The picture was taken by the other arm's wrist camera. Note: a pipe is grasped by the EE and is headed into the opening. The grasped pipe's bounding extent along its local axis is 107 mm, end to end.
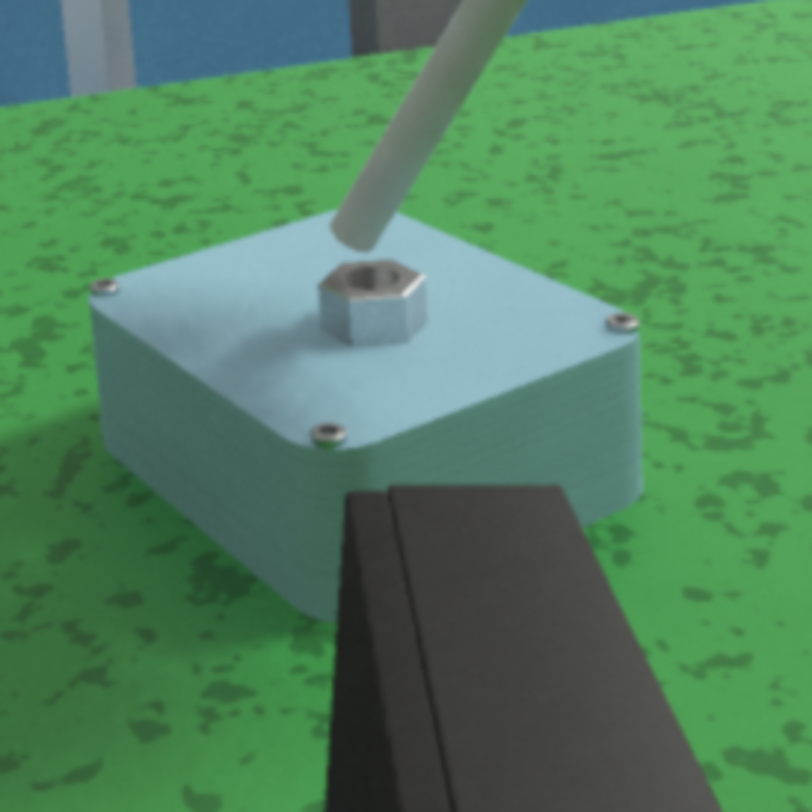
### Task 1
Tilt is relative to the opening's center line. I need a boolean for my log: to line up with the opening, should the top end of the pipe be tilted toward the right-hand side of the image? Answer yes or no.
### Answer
no
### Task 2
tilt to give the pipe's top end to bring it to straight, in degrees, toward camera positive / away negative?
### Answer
-13°
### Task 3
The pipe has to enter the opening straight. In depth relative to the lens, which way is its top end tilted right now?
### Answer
Toward the lens
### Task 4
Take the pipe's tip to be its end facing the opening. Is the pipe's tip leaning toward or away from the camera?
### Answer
It's leaning away from the camera.
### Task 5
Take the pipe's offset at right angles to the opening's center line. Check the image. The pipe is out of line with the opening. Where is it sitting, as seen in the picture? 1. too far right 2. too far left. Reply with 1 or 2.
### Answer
2
